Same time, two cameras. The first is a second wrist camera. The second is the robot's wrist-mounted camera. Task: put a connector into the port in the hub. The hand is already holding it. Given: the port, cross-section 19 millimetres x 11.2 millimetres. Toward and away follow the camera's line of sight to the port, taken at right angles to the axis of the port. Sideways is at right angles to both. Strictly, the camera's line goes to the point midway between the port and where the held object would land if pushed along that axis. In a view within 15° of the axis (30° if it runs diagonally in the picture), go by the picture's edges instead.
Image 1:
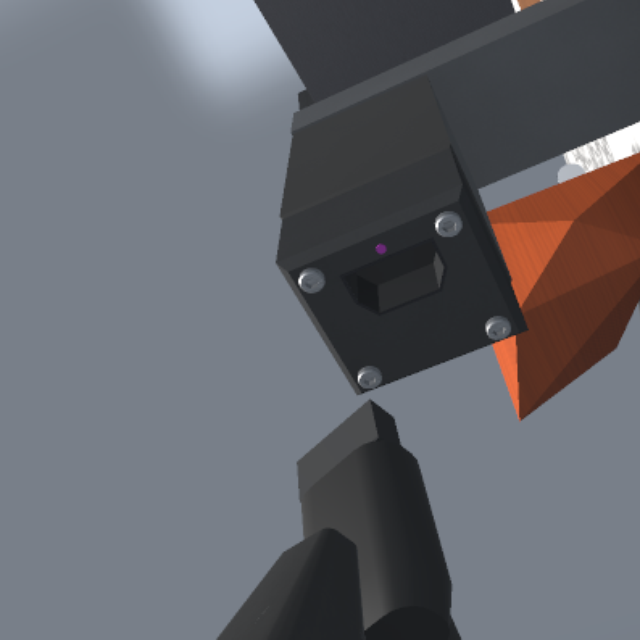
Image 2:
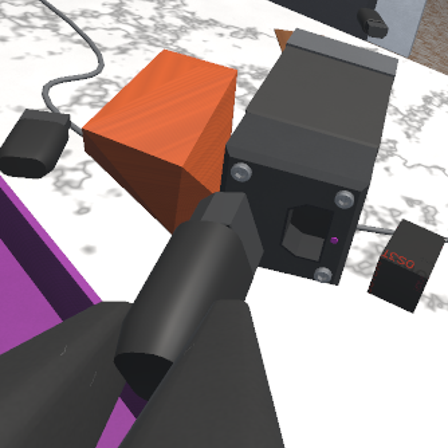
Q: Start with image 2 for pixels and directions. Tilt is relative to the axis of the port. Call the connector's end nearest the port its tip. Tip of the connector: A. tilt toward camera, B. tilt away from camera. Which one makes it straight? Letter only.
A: B
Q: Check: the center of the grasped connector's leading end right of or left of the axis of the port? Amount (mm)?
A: left, 18 mm
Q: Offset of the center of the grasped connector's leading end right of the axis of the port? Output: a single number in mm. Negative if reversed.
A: -18
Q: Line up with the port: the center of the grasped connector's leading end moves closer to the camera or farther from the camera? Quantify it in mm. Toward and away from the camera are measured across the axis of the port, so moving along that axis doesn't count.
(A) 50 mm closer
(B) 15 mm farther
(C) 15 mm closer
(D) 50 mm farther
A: B
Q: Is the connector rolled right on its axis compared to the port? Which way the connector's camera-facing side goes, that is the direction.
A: no
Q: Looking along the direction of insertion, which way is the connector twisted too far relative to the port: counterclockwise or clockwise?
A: counterclockwise
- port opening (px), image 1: (398, 280)
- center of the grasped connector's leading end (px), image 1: (353, 444)
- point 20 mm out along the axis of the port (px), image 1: (406, 344)
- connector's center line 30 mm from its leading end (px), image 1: (378, 591)
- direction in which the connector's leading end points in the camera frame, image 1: [-0.14, -0.37, 0.92]
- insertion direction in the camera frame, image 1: [-0.03, -0.42, 0.91]
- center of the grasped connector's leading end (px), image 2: (231, 221)
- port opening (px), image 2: (305, 232)
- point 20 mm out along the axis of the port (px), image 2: (288, 284)
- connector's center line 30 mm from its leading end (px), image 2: (177, 336)
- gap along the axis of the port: 22 mm
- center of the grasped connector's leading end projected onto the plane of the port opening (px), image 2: (259, 168)
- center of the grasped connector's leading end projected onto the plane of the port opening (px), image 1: (351, 365)
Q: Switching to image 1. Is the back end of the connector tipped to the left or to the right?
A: right
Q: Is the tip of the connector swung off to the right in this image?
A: No.
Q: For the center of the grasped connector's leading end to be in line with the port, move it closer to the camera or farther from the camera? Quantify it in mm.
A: closer, 21 mm
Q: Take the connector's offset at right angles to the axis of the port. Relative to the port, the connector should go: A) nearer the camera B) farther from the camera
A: A
